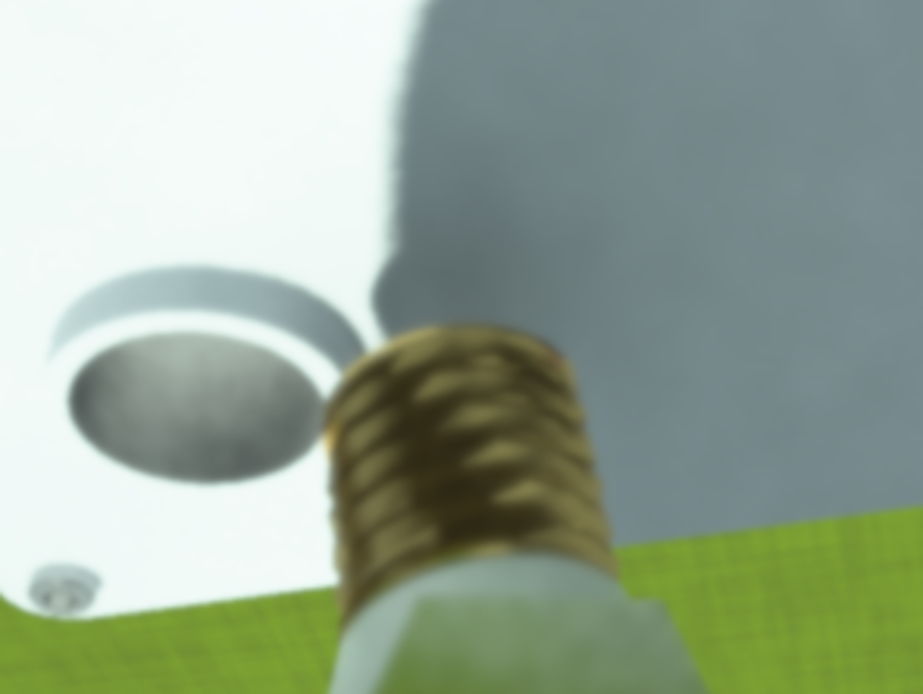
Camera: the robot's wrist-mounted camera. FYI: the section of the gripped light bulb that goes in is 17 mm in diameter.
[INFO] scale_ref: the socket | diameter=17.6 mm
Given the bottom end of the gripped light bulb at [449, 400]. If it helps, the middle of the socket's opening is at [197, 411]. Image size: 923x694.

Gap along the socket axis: 4.3 mm
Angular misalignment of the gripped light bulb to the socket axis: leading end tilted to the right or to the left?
Left
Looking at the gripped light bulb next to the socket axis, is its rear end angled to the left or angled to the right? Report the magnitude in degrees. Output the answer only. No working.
9° right
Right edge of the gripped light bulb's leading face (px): [565, 394]
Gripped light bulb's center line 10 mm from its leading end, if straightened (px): [444, 539]
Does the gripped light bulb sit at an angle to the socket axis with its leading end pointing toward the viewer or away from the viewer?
Away
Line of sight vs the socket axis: 55°
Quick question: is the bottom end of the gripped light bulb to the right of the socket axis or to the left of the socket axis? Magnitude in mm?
16.4 mm right
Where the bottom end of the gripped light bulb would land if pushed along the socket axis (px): [451, 347]
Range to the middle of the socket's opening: 13.5 cm
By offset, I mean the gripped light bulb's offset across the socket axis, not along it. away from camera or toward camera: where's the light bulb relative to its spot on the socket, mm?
toward camera, 9.0 mm
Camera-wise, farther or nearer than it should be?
Nearer
